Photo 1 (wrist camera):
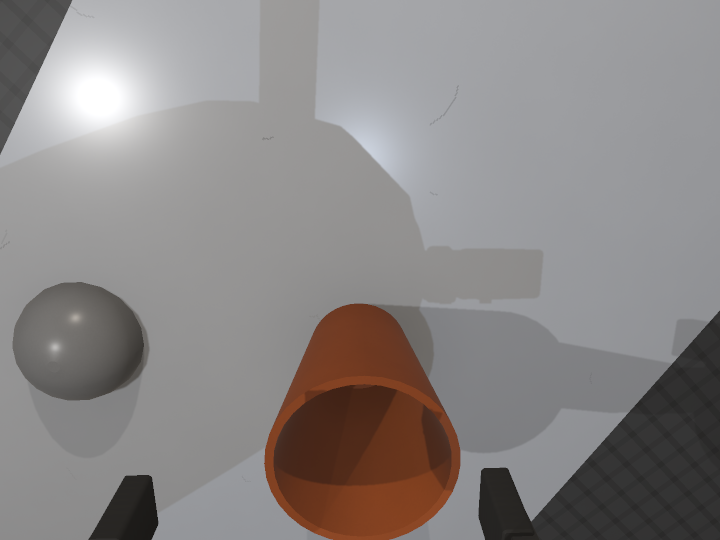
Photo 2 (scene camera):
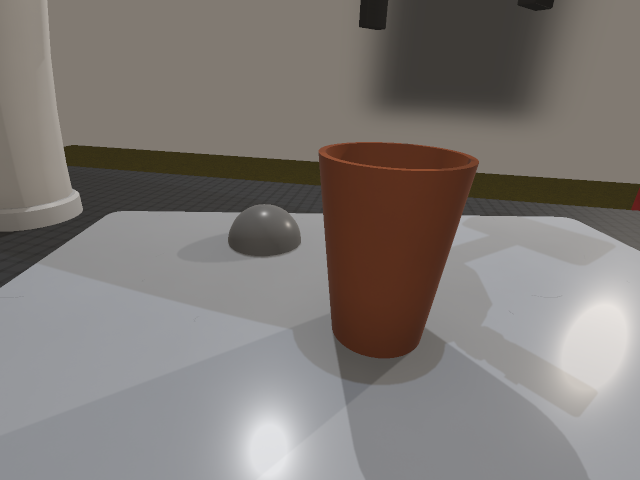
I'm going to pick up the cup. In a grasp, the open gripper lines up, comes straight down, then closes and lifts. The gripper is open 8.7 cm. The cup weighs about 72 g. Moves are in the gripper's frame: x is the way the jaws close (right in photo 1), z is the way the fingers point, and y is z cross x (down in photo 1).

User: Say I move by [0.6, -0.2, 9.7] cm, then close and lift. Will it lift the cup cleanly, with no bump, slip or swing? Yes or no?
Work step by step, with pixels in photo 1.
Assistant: Open fingertips: [242, 341] and [445, 337]
Their height above the table: 6.9 cm
Way in: clear.
The fingers overlap it by 3.5 cm from their tips.
They only catch its edge, so the first finger pushes it aside.
Answer: No

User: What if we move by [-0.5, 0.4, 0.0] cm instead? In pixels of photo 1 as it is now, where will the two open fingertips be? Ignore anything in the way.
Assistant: [138, 512] and [459, 505]

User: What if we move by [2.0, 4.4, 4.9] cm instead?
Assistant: [265, 507] and [498, 502]

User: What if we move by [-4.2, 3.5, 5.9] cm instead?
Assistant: [104, 473] and [331, 469]

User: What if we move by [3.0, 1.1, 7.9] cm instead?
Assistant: [296, 388] and [510, 384]

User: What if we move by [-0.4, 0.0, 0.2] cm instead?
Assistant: [141, 496] and [461, 489]

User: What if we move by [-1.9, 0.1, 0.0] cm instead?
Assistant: [84, 503] and [408, 496]
